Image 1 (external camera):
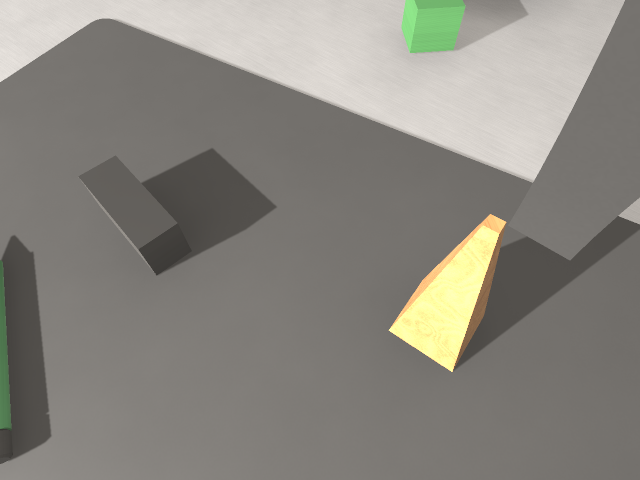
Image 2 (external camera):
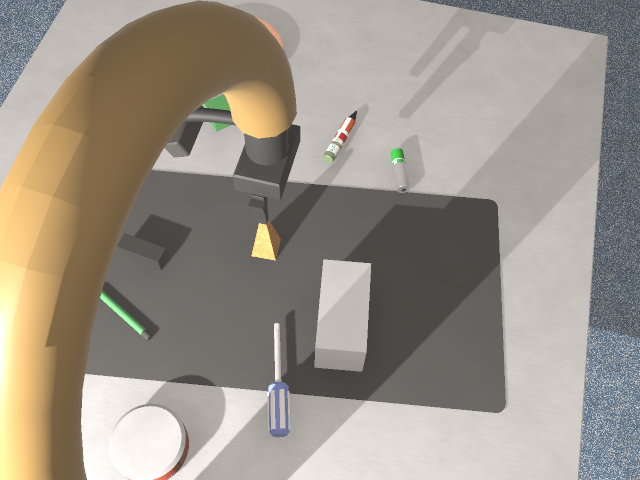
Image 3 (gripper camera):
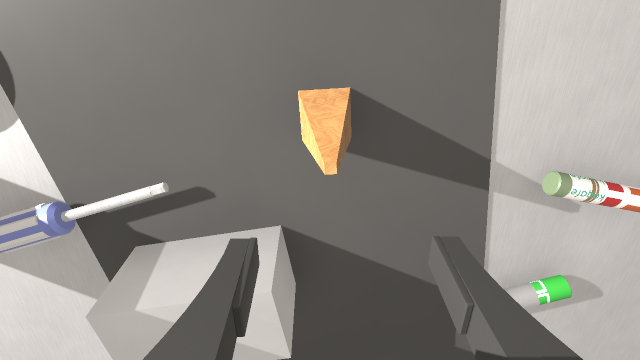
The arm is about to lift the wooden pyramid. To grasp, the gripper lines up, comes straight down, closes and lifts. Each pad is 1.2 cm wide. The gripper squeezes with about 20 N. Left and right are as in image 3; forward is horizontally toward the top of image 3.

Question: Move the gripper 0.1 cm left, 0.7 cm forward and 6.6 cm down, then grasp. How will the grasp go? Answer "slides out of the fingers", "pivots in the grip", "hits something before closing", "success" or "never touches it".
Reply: success

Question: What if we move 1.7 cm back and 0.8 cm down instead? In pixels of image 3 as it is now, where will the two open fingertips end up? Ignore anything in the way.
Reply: (264, 273) and (417, 271)

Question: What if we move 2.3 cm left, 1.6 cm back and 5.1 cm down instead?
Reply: (229, 212) and (349, 211)

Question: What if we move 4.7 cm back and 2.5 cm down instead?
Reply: (273, 298) and (401, 297)

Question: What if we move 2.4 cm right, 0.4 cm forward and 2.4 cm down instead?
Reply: (326, 204) and (473, 203)

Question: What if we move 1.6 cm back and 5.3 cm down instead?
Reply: (276, 209) and (395, 209)

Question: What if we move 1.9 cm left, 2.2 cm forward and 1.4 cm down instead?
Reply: (205, 176) and (374, 175)

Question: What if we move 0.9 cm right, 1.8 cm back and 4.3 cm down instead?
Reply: (292, 223) and (417, 222)
